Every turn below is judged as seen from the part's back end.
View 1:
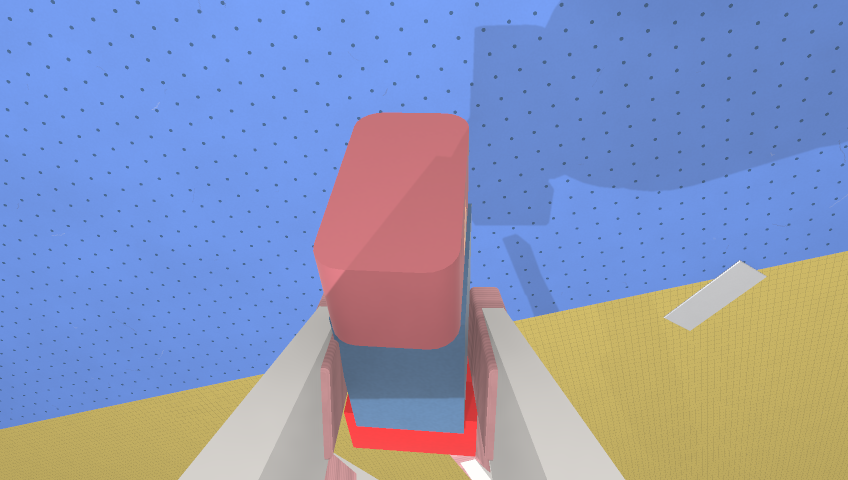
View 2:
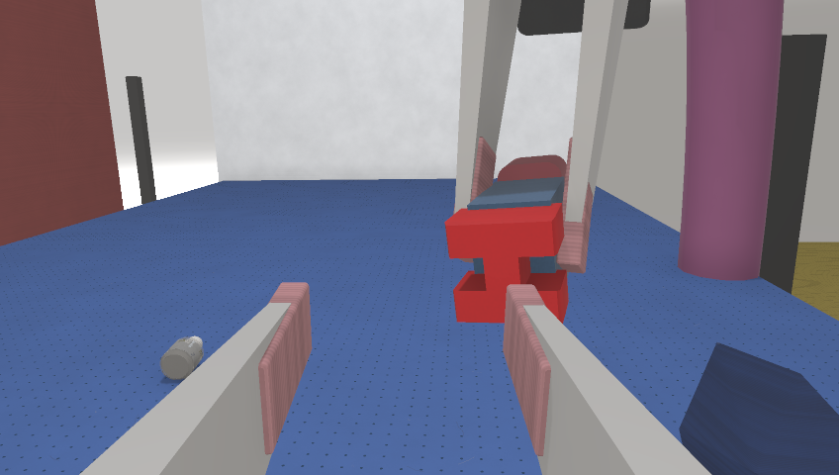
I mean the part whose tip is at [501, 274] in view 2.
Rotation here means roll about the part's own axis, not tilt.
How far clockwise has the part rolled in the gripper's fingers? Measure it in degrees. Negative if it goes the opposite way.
6
